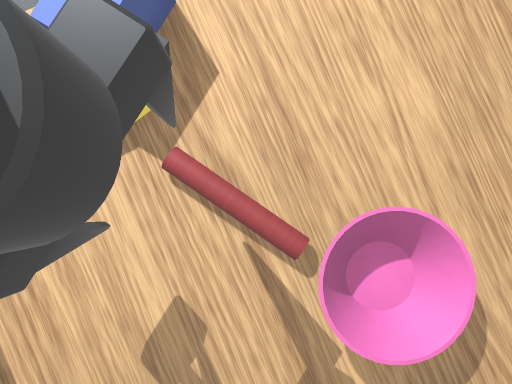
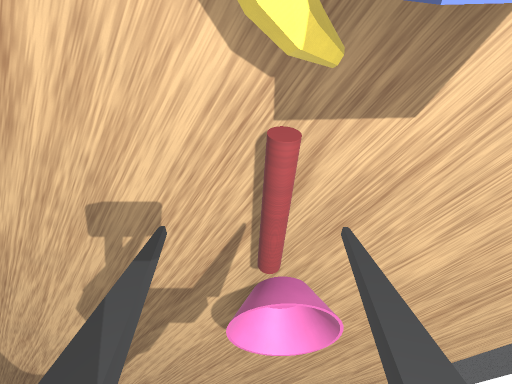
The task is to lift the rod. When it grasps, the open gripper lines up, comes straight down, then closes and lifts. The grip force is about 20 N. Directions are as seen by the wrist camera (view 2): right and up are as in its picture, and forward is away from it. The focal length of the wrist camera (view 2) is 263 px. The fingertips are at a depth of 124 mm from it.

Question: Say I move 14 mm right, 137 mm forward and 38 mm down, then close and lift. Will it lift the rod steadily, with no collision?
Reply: Yes

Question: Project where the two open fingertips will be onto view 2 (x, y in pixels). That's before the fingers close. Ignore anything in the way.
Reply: [227, 248] and [310, 249]

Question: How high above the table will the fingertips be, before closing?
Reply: 12 mm
